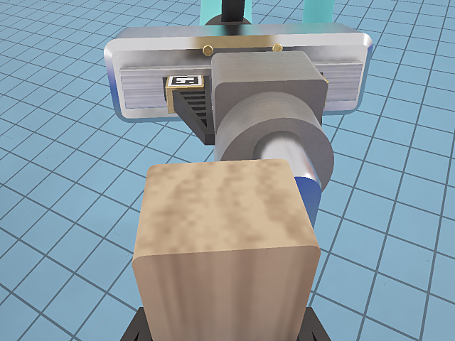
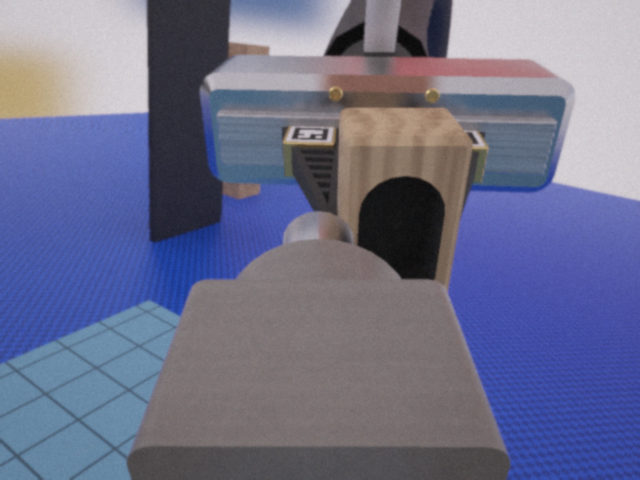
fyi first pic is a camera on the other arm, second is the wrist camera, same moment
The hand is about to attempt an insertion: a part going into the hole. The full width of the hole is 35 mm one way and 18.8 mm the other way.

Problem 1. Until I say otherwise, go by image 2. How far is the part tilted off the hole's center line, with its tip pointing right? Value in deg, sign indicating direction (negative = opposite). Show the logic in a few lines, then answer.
Tip at [318, 271]
30 mm back along its center line: [318, 379]
If it were straight, that would be at [318, 379]
The difference has a component of 0.0 px right
At about 6.18 px/mm, that's 0.0 / 6.18 = 0.0 mm
Its back end leans asin(0.0 / 30) = 0° that way
Answer: 0
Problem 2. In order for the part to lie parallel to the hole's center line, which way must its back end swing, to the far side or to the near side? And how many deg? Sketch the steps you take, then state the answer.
If it were straight, the part would be seen about 35° from end-on
It's seen about 35° from end-on
Its back end leans 35 - 35 = 0°
Answer: 0 degrees
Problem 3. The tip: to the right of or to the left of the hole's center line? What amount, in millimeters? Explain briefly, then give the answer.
Tip at [318, 271], hole at [398, 246]
Gap along the axis ≈ 7.5 mm
Pushed straight in, it lands at [318, 251]
Its miss has a component of 80.0 px left
Scale that way ≈ 4.4 px/mm
Offset = 80.0 / 4.4 = 18.2 mm
Answer: left, 18.2 mm
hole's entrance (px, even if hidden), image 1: [220, 244]
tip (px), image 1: [289, 220]
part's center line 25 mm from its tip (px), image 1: [271, 160]
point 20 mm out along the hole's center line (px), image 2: [413, 303]
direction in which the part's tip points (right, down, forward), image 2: [0.00, -0.50, 0.86]
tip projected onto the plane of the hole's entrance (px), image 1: [296, 243]
